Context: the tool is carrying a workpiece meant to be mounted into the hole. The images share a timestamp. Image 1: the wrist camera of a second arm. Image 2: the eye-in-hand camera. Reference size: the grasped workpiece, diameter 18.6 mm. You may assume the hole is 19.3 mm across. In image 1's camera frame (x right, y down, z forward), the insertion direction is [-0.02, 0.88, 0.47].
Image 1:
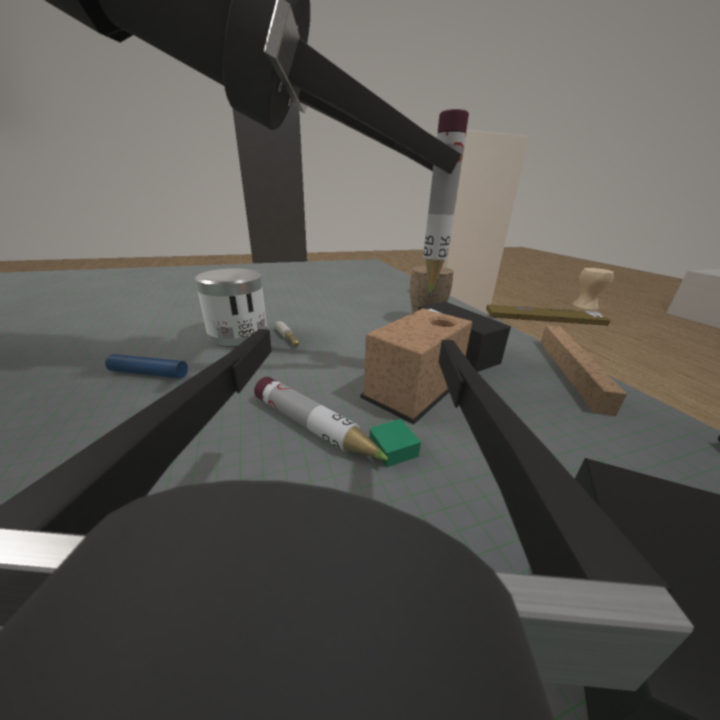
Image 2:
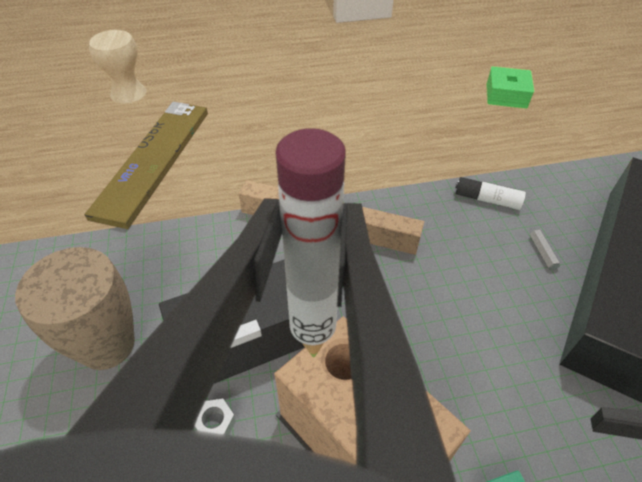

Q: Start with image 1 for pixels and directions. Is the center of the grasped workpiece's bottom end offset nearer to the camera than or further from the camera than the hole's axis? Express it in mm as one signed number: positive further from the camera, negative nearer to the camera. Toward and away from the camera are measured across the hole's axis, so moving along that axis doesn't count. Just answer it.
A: 11.0

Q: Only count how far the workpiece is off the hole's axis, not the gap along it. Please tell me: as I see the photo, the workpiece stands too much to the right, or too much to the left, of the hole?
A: Too much to the left

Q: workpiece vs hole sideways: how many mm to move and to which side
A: 13.0 mm, right

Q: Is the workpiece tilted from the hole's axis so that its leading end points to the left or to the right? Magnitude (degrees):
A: 0.0°

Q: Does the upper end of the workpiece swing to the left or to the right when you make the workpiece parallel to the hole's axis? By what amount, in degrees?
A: 0.0°
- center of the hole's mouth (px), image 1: [442, 321]
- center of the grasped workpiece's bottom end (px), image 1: [430, 291]
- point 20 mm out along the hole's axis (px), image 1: [446, 297]
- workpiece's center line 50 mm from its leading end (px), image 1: [439, 225]
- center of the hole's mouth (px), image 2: [344, 359]
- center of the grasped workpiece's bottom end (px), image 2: [313, 355]
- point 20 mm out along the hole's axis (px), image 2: [346, 339]
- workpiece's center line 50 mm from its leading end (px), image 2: [312, 291]
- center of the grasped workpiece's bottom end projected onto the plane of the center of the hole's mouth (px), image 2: [313, 375]
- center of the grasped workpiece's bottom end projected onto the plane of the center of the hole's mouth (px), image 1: [427, 315]
